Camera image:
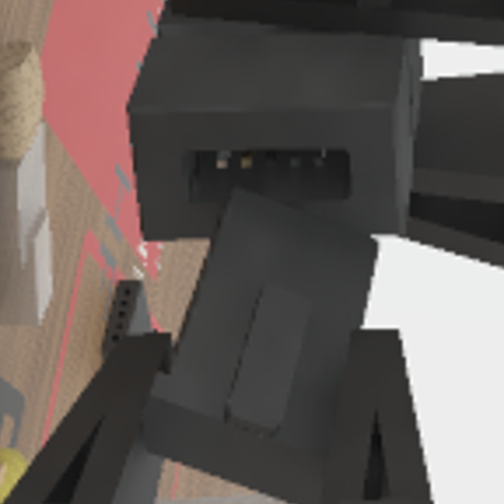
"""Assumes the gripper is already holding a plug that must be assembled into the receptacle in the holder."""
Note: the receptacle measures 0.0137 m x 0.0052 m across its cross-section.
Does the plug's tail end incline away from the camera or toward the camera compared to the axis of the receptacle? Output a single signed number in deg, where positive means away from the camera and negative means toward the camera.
1.1
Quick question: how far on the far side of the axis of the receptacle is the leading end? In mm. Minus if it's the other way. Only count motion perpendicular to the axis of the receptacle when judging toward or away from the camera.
4
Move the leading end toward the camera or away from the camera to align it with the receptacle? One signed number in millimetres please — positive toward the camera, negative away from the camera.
4
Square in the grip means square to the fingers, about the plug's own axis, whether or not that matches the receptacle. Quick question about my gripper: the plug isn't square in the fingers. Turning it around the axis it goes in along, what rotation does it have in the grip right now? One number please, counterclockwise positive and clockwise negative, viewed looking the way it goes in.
-23.6°
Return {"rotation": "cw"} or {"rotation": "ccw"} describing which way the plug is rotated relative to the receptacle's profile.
{"rotation": "cw"}
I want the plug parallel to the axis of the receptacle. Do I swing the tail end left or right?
right
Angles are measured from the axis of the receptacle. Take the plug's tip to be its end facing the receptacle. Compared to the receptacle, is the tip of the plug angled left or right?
Right.
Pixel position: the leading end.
(299, 230)
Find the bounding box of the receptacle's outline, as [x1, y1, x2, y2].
[180, 147, 352, 203]
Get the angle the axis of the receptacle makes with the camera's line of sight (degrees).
40.6°
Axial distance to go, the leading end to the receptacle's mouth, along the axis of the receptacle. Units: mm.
1 mm
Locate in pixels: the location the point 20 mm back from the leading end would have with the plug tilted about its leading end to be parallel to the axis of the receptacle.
(259, 436)
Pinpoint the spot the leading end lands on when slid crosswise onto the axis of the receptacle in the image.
(265, 180)
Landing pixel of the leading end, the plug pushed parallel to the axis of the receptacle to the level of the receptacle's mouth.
(300, 226)
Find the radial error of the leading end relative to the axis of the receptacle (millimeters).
6 mm
